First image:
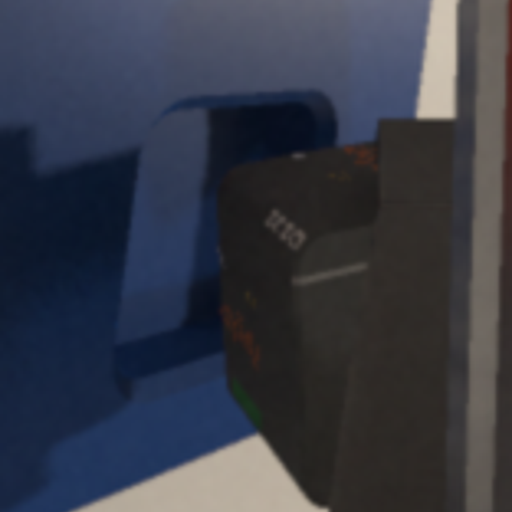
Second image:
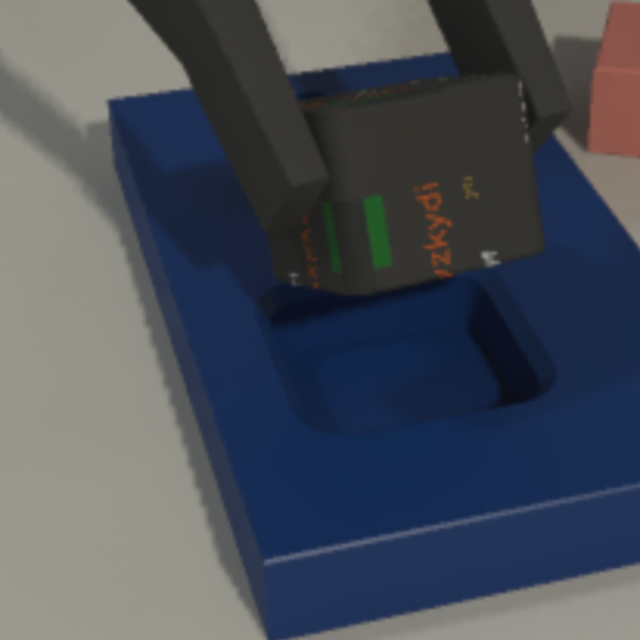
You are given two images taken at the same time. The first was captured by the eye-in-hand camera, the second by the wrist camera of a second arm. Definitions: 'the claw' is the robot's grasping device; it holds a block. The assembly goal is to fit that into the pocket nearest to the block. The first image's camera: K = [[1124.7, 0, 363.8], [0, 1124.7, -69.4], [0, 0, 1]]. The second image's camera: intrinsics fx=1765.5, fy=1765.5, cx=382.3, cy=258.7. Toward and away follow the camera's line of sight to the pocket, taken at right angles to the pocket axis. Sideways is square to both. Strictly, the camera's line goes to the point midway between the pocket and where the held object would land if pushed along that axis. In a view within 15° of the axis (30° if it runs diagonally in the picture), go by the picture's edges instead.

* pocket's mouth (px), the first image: (236, 236)
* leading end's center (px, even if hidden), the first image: (334, 263)
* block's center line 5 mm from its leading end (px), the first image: (353, 279)
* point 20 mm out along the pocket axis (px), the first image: (367, 285)
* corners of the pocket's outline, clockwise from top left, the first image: (158, 116), (333, 102), (301, 335), (121, 395)
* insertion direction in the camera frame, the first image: [-0.79, -0.11, 0.60]
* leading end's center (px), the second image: (407, 266)
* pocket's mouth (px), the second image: (401, 339)
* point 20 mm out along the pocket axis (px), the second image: (401, 211)
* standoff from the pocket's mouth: 13.2 mm
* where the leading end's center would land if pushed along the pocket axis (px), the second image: (407, 349)
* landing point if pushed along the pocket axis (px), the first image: (250, 232)
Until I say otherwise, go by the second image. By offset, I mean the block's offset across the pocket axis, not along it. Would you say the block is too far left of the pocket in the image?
No
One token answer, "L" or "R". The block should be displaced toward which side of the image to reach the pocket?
L
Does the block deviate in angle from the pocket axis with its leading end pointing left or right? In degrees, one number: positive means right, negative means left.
9
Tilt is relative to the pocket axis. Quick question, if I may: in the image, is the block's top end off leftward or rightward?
It is off 9° leftward.
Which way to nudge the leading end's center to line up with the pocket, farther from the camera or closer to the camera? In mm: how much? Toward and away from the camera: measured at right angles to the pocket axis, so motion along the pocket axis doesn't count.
farther, 2.4 mm
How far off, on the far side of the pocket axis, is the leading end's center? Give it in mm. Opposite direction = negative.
-2.4
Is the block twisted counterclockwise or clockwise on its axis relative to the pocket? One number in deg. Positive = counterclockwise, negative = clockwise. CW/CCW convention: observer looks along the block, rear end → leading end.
12
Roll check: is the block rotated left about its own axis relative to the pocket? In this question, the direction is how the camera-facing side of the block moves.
no
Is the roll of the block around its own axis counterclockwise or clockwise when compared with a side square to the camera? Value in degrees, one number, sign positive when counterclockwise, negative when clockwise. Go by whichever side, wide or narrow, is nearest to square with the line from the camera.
25
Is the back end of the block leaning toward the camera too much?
No
